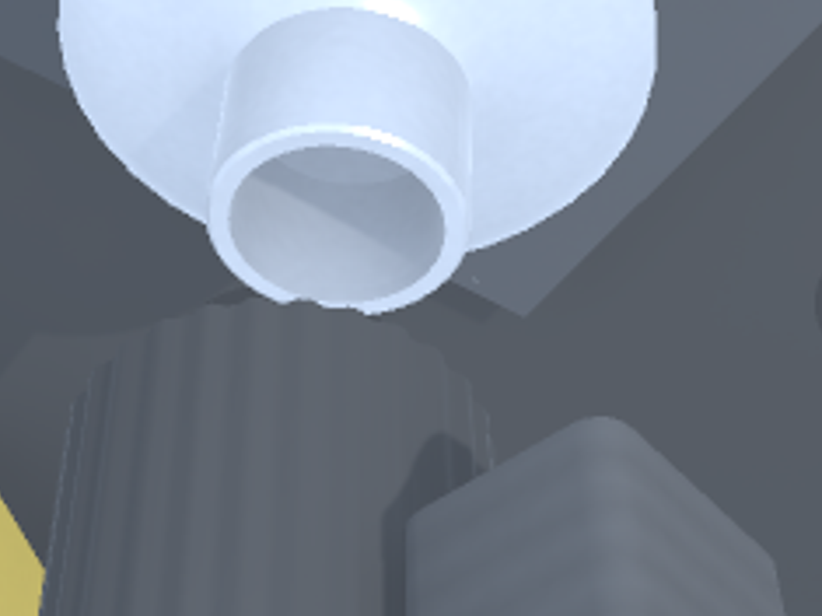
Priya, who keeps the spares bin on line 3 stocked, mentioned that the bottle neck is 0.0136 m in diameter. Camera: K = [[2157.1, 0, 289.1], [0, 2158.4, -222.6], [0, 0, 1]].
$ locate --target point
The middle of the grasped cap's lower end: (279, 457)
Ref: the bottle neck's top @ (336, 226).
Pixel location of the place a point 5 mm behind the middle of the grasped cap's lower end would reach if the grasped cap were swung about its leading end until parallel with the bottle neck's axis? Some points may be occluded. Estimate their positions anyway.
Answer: (268, 552)
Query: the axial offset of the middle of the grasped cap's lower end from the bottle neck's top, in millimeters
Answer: 16.1
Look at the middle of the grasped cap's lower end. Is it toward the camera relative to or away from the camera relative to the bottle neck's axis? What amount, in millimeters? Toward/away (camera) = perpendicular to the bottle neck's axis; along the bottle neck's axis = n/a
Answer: 1.8 mm toward
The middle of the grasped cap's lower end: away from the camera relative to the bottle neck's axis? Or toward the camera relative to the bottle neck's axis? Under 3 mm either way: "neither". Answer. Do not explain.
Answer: neither
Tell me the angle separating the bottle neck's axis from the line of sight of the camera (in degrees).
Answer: 45
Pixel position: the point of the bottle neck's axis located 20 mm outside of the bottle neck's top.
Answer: (303, 560)
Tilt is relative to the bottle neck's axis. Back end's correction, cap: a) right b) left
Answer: b
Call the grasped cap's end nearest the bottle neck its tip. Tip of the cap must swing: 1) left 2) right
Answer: 2
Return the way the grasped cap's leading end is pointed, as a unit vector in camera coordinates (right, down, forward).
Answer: [0.03, -0.50, 0.86]
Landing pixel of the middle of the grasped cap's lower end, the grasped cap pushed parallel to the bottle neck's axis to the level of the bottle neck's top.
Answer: (309, 198)
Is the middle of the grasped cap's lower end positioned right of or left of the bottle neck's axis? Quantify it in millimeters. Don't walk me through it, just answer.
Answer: 1.5 mm left
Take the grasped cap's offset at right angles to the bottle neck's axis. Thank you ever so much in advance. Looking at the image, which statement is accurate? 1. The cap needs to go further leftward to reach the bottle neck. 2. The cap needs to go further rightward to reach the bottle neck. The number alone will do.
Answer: 2
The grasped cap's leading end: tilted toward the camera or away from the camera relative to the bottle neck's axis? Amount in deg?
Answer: 4° away
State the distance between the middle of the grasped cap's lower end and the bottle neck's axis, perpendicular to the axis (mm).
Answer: 2.3
